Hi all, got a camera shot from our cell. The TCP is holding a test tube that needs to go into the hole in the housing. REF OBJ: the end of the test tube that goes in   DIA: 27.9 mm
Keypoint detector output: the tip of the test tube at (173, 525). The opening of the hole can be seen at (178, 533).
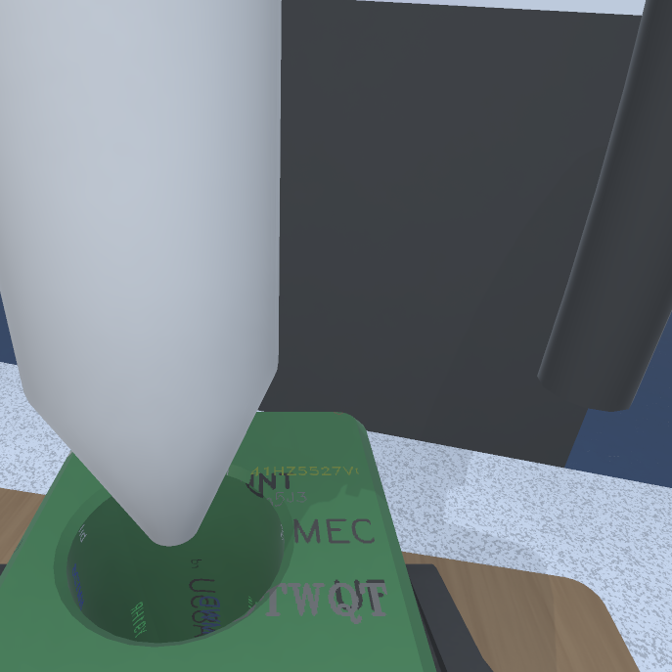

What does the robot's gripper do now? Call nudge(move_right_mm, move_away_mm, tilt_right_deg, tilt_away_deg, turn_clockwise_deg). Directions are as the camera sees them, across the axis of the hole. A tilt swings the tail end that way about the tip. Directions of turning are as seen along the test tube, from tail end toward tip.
nudge(0.5, -0.1, 0, 0, 0)
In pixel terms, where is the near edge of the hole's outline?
(188, 631)
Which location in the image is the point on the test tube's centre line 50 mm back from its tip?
(131, 125)
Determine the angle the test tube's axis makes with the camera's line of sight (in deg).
45.5°
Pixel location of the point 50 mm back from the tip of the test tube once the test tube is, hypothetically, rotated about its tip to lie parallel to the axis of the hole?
(131, 125)
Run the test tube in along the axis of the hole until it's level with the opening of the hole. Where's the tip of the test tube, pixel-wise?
(174, 533)
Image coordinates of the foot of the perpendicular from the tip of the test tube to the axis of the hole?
(177, 525)
